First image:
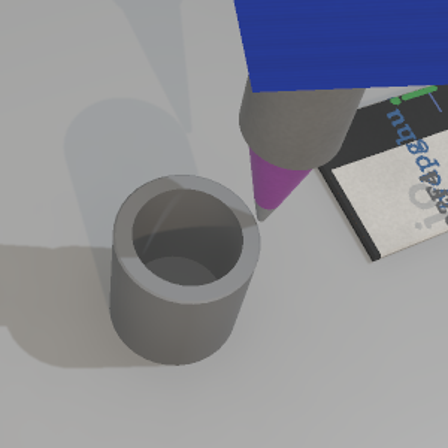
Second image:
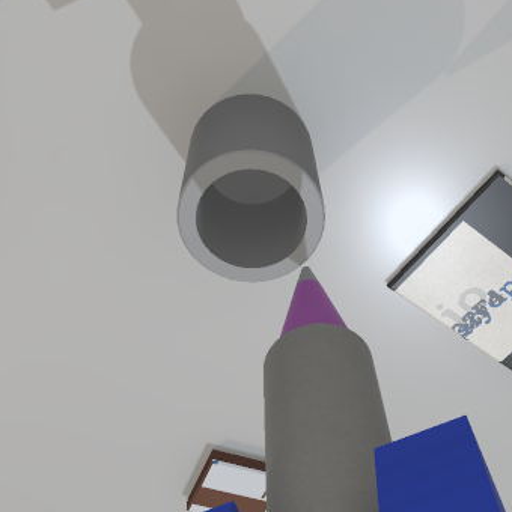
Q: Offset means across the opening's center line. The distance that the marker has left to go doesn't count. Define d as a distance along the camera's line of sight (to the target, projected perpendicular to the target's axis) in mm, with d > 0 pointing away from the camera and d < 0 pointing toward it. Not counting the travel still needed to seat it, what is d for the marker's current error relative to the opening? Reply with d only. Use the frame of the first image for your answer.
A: 7.0
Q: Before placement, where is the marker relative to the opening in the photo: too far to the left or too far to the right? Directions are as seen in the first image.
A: It's too far to the right.
